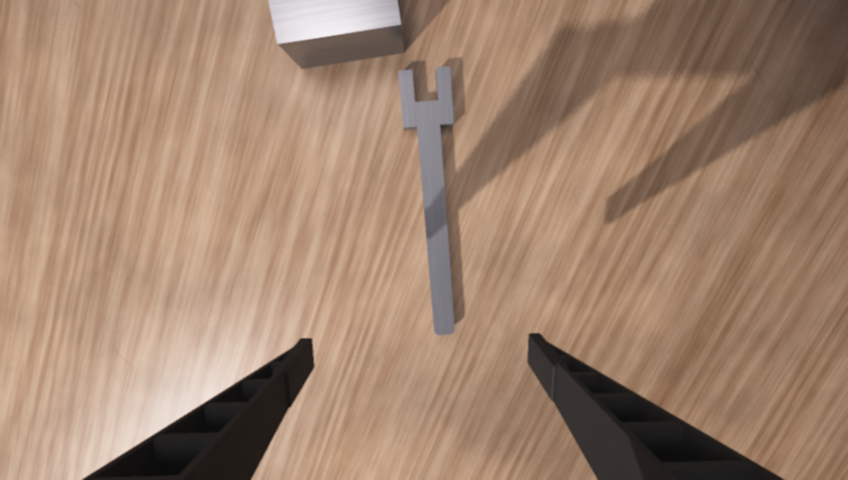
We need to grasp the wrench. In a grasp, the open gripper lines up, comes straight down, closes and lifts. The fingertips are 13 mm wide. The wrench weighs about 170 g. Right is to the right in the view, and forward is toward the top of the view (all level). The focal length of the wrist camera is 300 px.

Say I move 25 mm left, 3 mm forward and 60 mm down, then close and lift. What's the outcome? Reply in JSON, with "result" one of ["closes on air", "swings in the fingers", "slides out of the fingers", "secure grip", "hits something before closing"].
{"result": "secure grip"}

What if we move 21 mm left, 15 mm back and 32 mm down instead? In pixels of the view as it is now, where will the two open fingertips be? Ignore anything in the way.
(297, 348) and (471, 344)

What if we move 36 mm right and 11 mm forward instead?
(390, 330) and (605, 325)
